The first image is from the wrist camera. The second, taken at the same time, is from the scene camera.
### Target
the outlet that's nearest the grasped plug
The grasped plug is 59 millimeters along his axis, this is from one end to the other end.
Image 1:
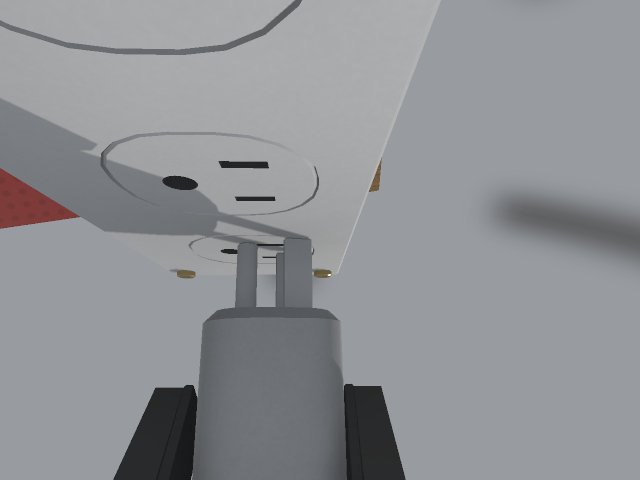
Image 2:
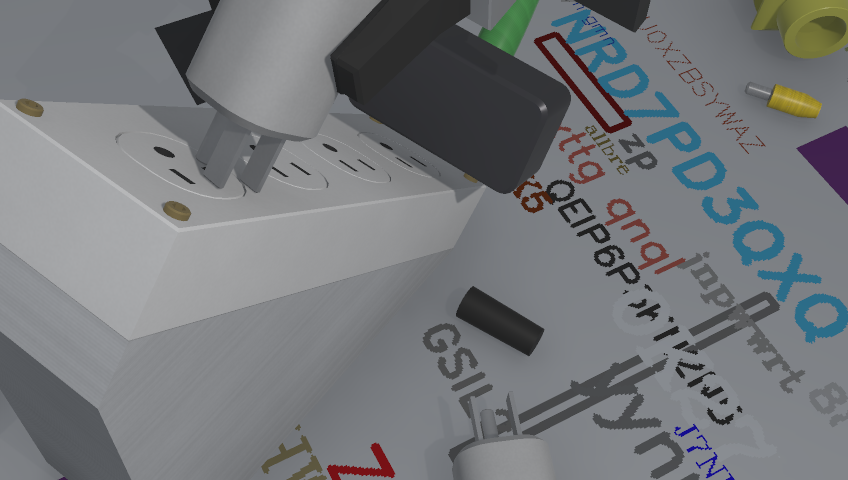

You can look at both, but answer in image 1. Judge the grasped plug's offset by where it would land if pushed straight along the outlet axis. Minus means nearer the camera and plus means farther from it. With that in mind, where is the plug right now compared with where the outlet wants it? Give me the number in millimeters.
-8.0 mm

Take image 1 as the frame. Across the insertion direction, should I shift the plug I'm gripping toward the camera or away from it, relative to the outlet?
I should shift it away from the camera.

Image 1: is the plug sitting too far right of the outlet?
yes
